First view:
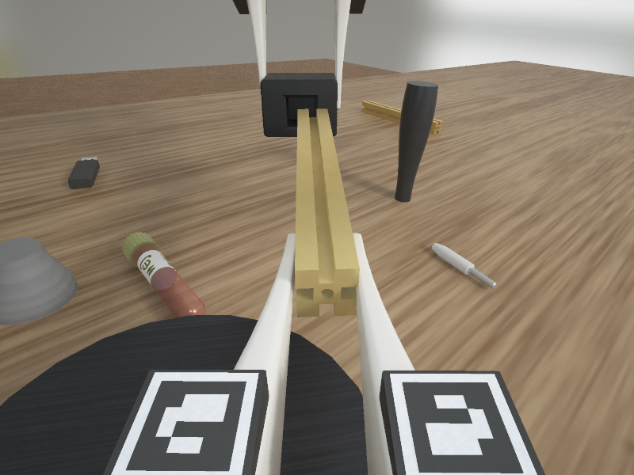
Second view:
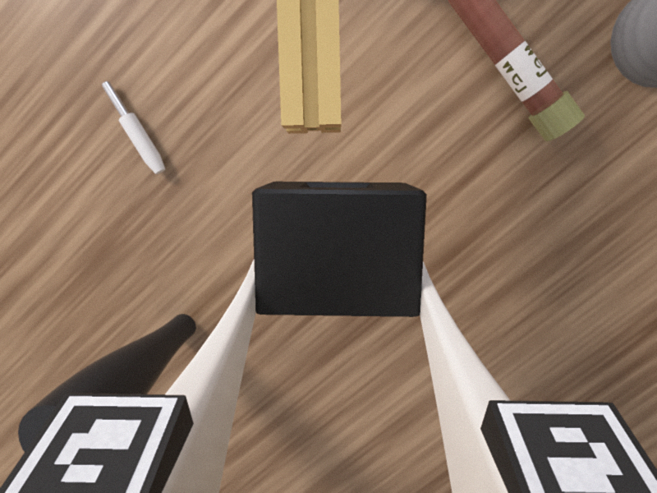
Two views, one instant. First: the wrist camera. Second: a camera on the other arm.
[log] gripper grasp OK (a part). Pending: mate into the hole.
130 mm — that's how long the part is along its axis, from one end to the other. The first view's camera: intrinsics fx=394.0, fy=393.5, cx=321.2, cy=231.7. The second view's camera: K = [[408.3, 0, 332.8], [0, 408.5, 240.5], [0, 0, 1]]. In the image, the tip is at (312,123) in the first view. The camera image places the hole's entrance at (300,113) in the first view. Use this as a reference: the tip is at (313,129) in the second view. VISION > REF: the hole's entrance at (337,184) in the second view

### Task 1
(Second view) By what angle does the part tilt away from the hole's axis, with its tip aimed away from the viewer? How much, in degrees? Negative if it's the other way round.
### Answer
-5.0
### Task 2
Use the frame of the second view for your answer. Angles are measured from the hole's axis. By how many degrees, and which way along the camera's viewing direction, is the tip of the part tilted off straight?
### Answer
5.0° toward the camera
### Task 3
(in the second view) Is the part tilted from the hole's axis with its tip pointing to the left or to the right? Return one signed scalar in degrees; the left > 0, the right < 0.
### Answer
-1.7
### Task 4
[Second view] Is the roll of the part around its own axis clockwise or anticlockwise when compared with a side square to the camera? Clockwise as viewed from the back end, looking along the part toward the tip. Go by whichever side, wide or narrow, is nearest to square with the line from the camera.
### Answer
clockwise
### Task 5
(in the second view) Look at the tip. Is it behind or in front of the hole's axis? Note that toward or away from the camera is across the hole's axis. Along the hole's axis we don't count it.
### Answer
behind
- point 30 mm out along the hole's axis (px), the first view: (298,126)
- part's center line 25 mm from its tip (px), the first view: (314,140)
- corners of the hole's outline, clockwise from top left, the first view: (285,98), (314,98), (314,127), (287,127)
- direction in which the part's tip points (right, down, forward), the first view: [-0.05, -0.55, 0.84]
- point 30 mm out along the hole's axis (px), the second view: (339,66)
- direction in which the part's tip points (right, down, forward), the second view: [0.02, 0.99, 0.12]
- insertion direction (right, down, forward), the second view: [-0.01, 0.98, 0.21]
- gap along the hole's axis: 15 mm
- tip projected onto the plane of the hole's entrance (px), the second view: (313,184)
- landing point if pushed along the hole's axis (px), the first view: (312,117)
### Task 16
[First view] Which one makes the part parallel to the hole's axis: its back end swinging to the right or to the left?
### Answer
left
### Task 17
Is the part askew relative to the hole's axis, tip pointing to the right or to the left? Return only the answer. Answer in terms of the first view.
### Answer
left
